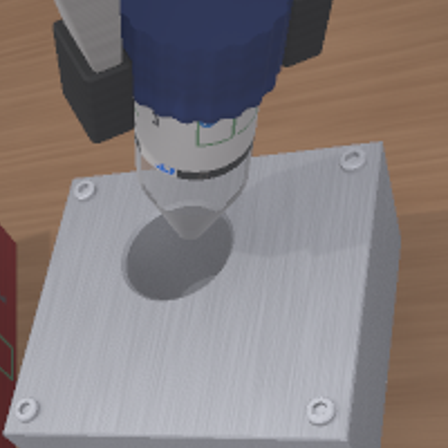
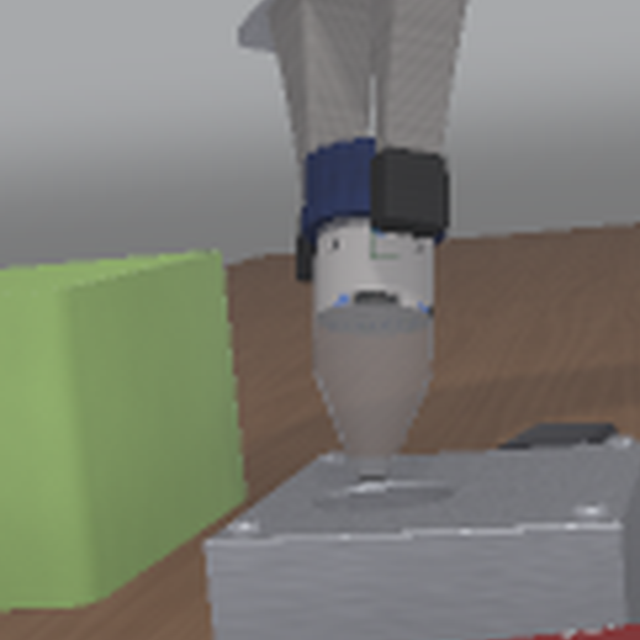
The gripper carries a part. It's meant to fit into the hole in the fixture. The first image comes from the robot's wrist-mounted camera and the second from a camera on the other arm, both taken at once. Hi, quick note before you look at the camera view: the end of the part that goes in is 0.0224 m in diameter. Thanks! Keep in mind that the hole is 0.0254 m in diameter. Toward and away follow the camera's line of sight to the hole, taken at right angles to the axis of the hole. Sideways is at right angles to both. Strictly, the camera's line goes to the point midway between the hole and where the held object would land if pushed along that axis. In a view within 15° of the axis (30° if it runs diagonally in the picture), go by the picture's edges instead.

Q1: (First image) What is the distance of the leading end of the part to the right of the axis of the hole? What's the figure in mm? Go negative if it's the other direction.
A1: +4.7
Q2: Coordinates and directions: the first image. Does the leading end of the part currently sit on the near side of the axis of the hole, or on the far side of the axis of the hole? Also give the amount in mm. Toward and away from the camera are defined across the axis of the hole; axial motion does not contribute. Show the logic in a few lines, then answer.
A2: The first image: leading end at [189, 229], hole at [176, 249]
The second image: leading end at [371, 478], hole at [384, 495]
Let g be the gap along the axis, d the offset away from the first image's camera, and s the offset to the right in the first image
s ≈ 4.7 mm
In the first image it looks 2.2 mm out along the axis: 0.69 g + 0.73 d - 0.01 s = 2.2
In the second image it looks 3.4 mm out along the axis: 0.98 g - 0.06 d + 0.17 s = 3.4
Solving: g = 2.7 mm, d = 0.5 mm
Answer: Far side, 0.5 mm
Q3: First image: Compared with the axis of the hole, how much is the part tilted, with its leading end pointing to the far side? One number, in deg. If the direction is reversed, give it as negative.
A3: +13
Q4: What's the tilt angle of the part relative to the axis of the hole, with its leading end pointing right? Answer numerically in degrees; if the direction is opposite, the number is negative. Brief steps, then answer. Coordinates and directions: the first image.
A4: Leading end at [189, 229]
50 mm back along its center line: [198, 45]
If it were straight, that would be at [90, 42]
The difference has a component of 92.2 px right
At about 6.13 px/mm, that's 92.2 / 6.13 = 15.0 mm
Its tail end leans asin(15.0 / 50) = 17° that way, so its leading end points left
Answer: -17
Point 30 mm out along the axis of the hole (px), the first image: [121, 154]
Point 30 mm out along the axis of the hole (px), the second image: [369, 334]
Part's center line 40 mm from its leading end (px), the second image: [374, 273]
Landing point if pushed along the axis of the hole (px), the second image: [372, 492]
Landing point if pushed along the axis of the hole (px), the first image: [193, 236]
